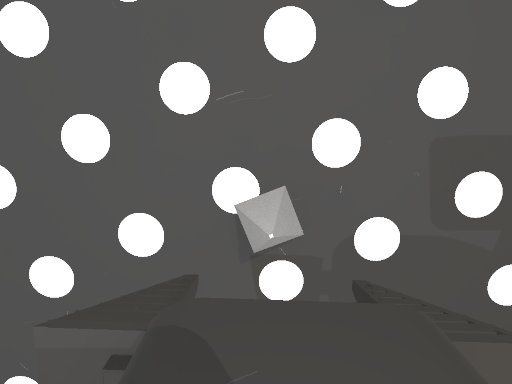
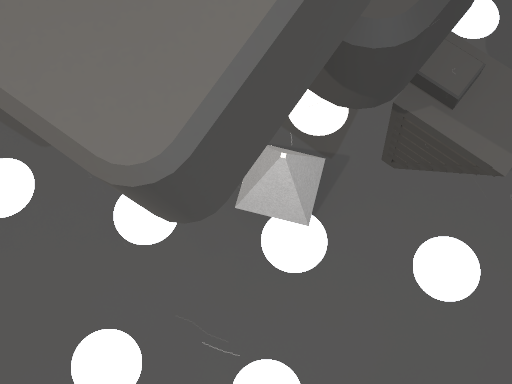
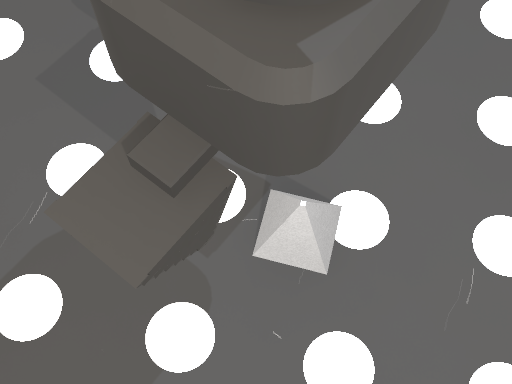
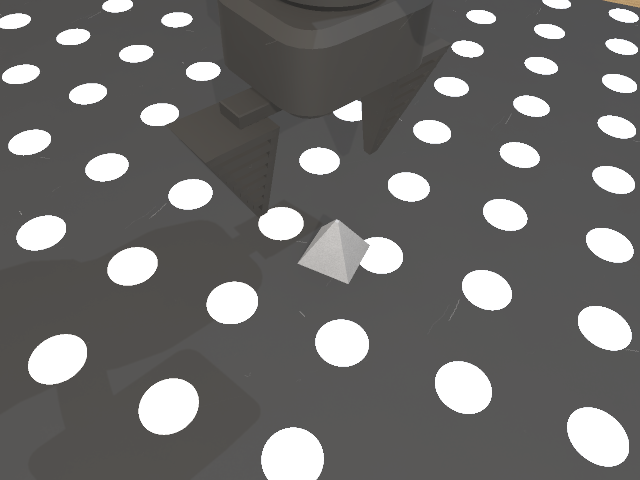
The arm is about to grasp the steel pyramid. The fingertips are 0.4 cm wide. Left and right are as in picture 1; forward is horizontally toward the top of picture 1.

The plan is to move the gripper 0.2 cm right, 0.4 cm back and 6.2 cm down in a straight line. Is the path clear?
No
